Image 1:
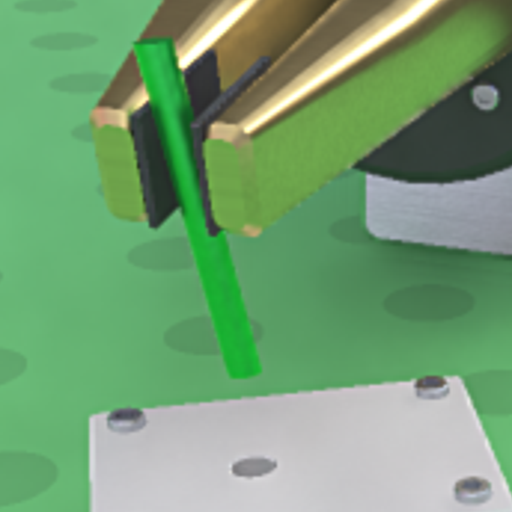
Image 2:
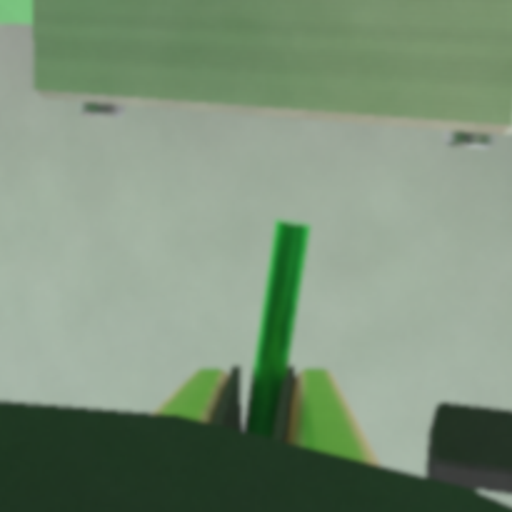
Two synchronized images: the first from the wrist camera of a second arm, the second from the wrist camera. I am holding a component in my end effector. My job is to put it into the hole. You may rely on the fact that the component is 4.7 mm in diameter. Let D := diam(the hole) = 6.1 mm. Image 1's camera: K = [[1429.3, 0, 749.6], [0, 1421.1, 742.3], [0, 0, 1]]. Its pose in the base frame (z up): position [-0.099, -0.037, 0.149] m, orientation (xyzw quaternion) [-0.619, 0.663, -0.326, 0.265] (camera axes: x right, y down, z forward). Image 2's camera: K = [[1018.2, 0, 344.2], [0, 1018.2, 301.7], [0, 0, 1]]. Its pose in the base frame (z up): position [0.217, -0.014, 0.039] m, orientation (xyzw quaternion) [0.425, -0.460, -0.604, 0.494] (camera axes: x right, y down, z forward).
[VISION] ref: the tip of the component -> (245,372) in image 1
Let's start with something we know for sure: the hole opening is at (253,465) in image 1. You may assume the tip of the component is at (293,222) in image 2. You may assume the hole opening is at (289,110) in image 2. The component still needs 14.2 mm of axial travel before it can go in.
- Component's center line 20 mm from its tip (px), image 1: (204,225)
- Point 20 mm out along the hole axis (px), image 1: (227,334)
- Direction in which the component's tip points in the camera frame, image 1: [0.05, 0.80, 0.60]
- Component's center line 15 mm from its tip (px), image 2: (275,334)
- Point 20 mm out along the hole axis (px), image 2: (282,264)
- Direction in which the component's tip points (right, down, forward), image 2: [0.16, -0.97, -0.17]
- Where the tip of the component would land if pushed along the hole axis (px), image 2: (298,110)
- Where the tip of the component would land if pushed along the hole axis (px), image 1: (262,463)
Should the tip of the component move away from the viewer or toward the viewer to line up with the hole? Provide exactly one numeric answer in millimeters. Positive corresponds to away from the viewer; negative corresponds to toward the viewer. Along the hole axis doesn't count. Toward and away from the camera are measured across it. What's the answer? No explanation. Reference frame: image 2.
1
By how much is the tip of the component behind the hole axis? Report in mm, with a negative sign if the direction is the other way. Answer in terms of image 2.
-1
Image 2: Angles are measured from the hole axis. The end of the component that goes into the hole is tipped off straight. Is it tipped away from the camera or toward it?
away
